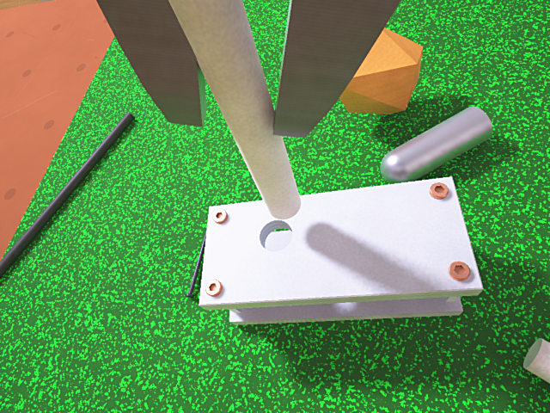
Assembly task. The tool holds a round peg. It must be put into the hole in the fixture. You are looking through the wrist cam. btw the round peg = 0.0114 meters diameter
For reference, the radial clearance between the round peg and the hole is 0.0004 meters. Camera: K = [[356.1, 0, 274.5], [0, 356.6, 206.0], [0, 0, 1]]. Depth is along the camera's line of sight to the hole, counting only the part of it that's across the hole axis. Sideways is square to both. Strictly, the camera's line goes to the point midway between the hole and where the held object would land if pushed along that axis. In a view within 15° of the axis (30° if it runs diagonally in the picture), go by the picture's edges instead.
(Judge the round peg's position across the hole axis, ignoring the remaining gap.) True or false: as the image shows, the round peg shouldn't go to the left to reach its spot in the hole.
False
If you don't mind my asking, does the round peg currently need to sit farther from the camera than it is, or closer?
closer
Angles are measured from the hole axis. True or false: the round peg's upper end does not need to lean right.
true
